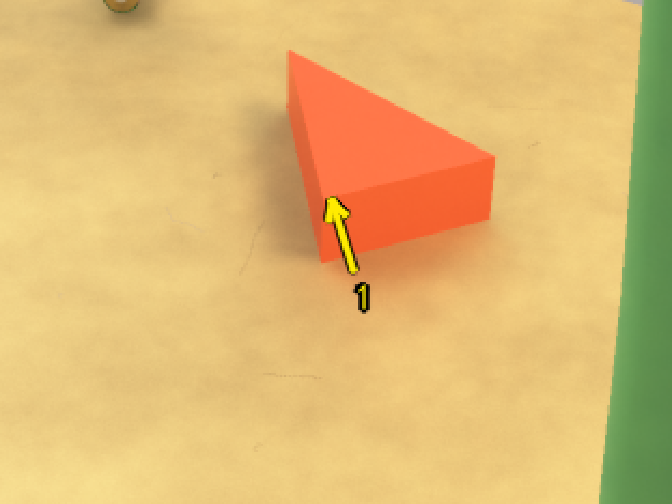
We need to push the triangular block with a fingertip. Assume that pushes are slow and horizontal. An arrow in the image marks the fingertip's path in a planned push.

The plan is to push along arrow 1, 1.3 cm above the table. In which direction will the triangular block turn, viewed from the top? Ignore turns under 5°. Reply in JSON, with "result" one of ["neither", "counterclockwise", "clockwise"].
{"result": "clockwise"}

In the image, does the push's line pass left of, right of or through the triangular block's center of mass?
Left of it

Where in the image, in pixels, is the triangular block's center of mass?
(365, 162)

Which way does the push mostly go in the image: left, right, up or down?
up

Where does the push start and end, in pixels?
From (353, 270) to (332, 200)
